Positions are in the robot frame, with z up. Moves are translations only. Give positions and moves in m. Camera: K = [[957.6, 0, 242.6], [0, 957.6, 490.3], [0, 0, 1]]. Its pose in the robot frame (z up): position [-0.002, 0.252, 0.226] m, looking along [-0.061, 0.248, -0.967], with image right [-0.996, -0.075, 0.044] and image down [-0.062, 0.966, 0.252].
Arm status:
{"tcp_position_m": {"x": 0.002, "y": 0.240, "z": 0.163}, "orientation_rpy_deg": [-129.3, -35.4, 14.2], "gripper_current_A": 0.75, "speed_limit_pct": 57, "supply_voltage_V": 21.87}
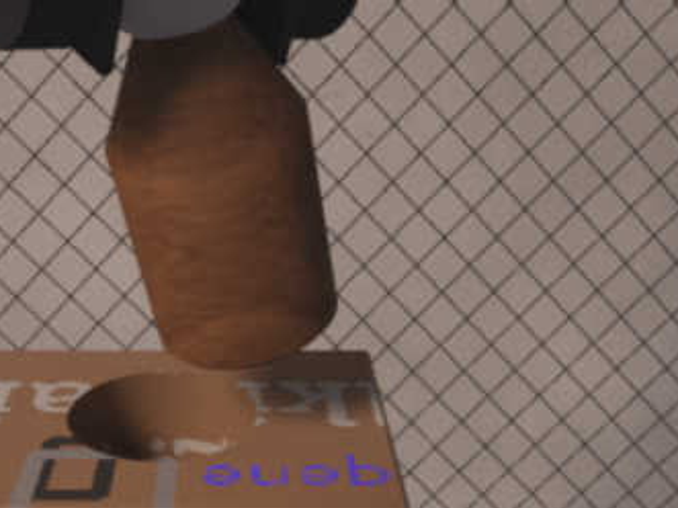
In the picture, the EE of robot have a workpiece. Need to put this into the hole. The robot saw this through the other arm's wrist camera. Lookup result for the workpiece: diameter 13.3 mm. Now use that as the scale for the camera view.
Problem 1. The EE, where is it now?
{"x": 0.002, "y": 0.240, "z": 0.163}
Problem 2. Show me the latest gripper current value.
0.75 A
